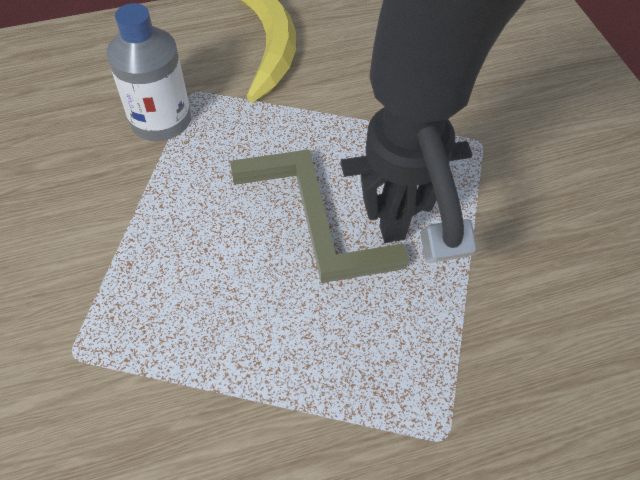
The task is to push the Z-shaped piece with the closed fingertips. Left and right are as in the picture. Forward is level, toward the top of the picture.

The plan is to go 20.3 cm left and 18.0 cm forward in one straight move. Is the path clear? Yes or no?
No
